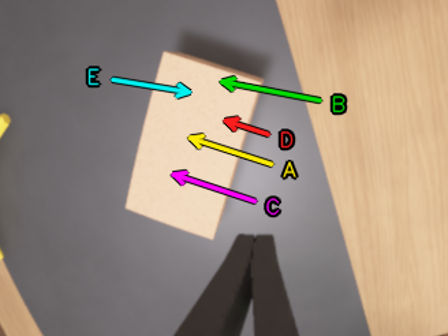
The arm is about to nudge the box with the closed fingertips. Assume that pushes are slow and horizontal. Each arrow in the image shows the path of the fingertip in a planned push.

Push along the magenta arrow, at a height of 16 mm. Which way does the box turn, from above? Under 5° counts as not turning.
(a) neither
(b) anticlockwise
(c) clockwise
c
